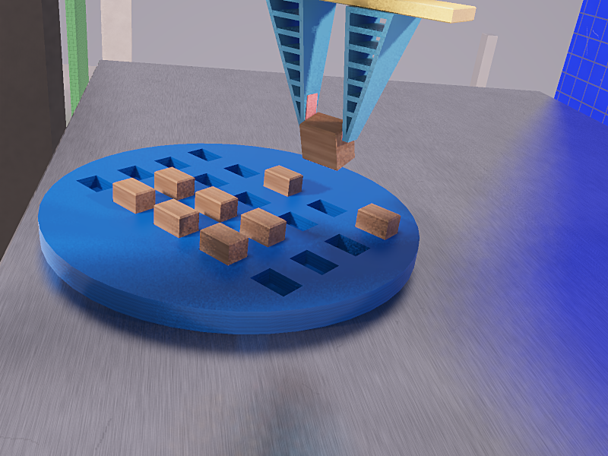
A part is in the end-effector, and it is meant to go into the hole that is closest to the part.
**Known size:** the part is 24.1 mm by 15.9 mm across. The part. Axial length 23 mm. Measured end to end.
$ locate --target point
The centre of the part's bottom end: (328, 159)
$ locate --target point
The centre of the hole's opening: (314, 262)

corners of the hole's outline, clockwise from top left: (289, 258), (306, 249), (339, 265), (322, 275)
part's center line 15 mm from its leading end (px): (327, 135)
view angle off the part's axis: 59 deg
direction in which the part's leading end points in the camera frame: [0.08, 0.79, 0.61]
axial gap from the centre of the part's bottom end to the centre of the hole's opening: 65.4 mm
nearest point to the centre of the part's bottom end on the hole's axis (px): (328, 159)
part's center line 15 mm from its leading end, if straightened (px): (332, 133)
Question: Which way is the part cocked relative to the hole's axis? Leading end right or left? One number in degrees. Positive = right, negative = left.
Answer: 10
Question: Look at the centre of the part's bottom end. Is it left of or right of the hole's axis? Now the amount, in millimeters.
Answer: 0.0 mm
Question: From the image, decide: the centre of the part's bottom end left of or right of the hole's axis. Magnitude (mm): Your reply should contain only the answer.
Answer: 0.0 mm
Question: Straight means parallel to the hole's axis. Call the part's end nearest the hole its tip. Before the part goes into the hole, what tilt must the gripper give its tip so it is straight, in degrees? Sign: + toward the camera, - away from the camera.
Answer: +12°
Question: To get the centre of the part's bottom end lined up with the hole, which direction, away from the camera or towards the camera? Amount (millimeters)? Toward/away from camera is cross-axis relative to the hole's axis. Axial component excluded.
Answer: 0.0 mm
